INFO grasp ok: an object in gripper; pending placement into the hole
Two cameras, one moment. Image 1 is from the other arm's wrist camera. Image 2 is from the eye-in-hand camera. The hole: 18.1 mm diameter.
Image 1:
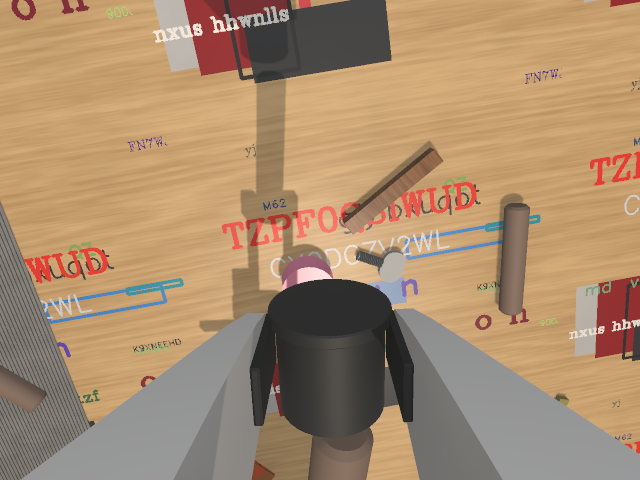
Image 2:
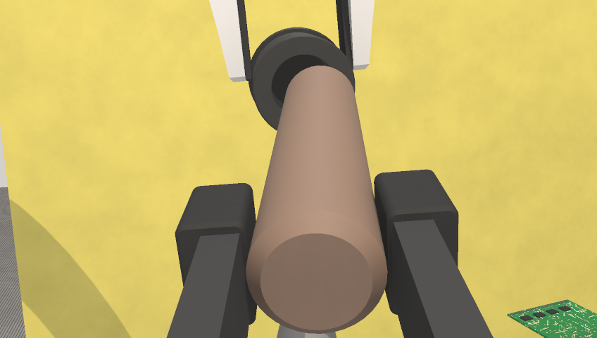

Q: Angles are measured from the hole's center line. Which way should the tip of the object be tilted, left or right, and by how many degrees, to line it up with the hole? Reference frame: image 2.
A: Left, 6 degrees

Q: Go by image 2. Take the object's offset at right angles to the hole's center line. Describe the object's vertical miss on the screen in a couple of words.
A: Too far down

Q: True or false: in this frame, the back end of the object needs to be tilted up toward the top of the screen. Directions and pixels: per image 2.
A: True

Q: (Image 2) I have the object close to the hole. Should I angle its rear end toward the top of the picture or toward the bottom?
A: Top

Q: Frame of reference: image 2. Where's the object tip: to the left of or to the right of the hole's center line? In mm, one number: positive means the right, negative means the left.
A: 3

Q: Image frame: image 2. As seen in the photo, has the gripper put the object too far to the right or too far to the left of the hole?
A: It has put it too far to the right.

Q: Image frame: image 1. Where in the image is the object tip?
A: (343, 430)

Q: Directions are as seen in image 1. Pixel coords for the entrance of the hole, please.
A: (332, 400)

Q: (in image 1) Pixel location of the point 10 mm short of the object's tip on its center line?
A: (340, 454)

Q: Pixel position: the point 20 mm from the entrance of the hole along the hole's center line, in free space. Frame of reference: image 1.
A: (334, 456)

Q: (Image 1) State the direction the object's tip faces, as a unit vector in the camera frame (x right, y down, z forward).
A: [0.08, -0.89, -0.44]

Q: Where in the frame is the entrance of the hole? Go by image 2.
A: (304, 87)

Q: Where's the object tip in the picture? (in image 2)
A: (320, 98)

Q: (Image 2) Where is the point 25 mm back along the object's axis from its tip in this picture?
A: (319, 127)

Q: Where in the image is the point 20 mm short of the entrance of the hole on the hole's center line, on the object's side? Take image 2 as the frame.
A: (310, 97)

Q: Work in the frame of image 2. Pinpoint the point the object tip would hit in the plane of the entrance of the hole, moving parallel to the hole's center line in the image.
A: (315, 92)

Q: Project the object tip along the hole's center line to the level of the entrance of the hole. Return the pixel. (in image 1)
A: (343, 396)
